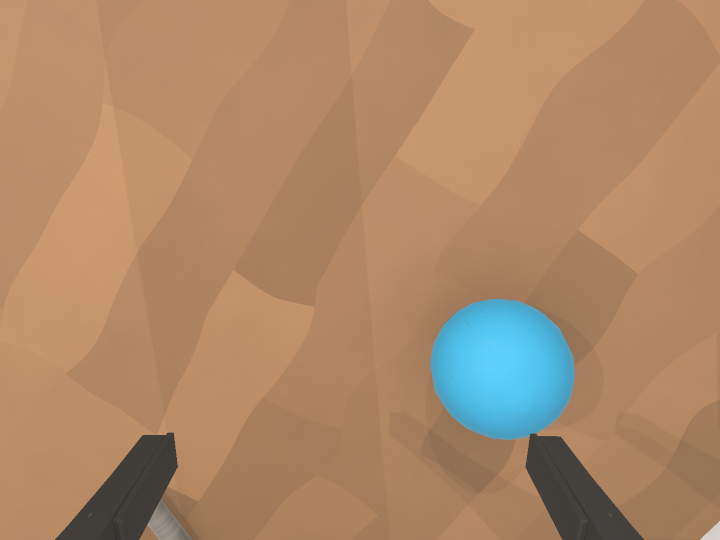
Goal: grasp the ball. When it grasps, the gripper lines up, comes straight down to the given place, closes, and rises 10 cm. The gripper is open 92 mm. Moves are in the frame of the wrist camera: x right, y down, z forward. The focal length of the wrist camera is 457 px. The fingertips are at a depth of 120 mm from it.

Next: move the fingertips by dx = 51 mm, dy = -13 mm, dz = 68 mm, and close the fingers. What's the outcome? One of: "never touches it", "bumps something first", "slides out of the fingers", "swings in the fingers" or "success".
success
